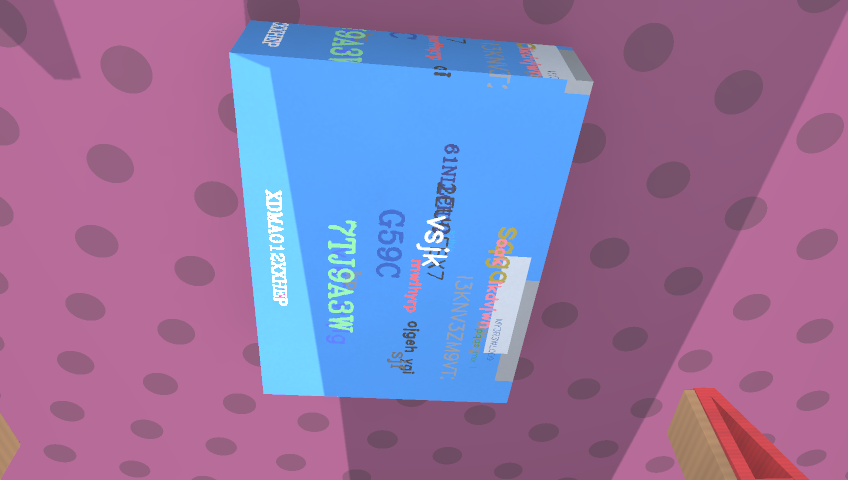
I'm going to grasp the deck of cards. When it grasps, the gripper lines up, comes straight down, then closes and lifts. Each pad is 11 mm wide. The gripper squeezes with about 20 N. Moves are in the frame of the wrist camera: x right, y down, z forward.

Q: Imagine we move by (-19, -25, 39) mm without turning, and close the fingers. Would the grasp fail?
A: Yes.
